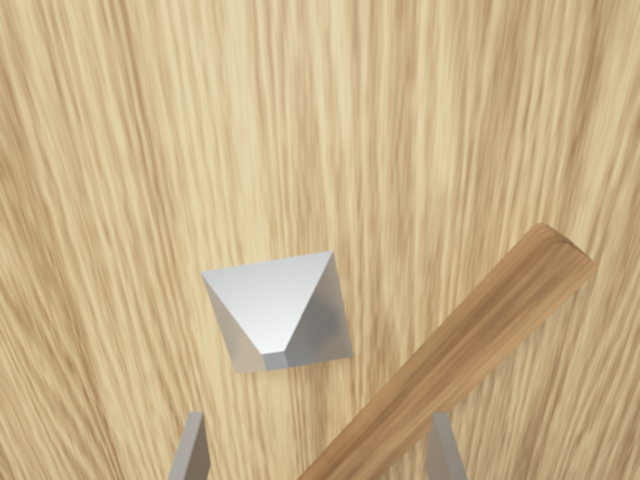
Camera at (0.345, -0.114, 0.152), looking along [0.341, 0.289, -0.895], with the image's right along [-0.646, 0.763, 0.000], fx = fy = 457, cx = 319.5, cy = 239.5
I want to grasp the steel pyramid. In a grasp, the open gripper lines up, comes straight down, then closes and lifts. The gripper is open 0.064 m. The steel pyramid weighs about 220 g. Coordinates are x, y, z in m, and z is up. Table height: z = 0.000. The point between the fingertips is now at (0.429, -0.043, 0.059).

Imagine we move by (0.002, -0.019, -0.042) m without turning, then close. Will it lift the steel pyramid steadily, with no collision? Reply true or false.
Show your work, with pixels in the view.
Open fingertips: (186, 318) and (363, 319)
Their height above the table: 0.017 m
Way in: clear.
The fingers overlap it by 0.009 m from their tips.
They meet a corner or a slope.
That's too steep for friction to hold.
Answer: false
